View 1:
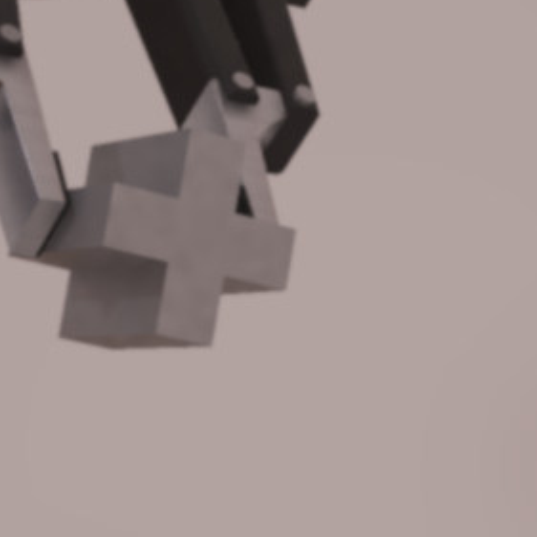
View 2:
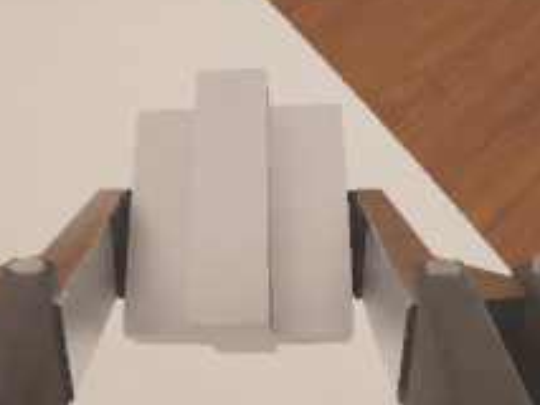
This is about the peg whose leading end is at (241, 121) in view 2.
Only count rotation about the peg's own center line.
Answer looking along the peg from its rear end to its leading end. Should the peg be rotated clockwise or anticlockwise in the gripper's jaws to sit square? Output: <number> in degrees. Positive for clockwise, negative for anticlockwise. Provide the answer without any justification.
4
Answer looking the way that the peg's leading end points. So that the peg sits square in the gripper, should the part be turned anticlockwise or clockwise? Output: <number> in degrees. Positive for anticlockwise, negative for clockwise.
-4
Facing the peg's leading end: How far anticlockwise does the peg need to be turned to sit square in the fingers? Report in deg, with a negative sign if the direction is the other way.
4
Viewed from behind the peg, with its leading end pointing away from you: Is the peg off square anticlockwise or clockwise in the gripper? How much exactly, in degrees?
4° anticlockwise
